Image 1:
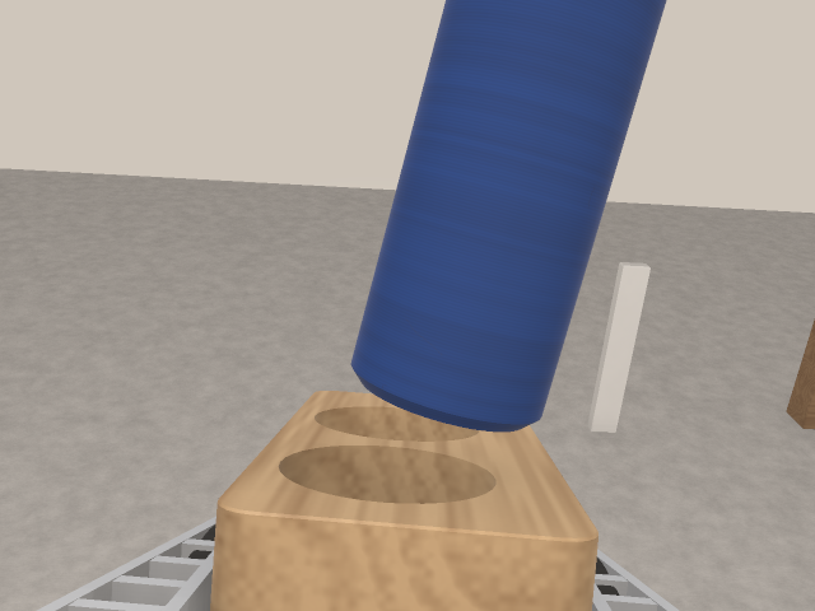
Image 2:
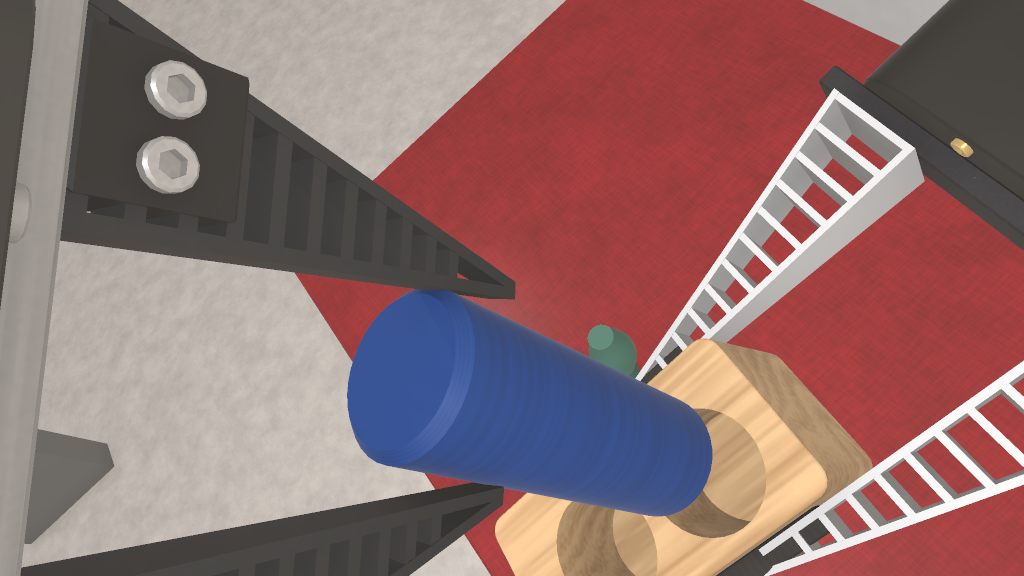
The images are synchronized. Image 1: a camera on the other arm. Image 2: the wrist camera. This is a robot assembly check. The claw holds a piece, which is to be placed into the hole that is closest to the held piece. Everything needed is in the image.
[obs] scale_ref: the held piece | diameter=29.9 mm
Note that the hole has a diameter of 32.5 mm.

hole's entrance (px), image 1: [387, 470]
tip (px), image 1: [442, 399]
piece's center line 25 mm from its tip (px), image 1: [487, 240]
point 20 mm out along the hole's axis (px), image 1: [398, 338]
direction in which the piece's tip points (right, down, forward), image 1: [-0.26, 0.96, 0.14]
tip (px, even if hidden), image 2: [659, 455]
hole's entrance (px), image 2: [702, 471]
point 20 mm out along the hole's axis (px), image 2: [668, 477]
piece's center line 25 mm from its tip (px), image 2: [606, 437]
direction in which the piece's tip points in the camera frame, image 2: [0.64, 0.34, 0.69]
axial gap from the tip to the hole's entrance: 11 mm
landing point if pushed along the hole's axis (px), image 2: [678, 453]
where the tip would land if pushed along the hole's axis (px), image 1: [436, 470]

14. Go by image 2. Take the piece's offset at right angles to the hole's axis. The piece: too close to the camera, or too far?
Too far

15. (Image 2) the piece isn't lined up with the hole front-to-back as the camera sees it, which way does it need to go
forward, toward the camera

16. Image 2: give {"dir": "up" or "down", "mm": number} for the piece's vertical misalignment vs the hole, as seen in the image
{"dir": "up", "mm": 5}

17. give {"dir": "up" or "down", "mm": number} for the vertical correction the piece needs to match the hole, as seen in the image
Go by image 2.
{"dir": "down", "mm": 5}

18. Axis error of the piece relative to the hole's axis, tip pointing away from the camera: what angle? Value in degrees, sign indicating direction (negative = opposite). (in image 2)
-0.4

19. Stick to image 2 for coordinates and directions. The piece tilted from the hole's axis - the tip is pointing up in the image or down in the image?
down

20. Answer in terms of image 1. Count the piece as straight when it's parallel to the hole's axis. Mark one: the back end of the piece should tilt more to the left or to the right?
left

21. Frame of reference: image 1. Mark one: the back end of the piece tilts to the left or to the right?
right
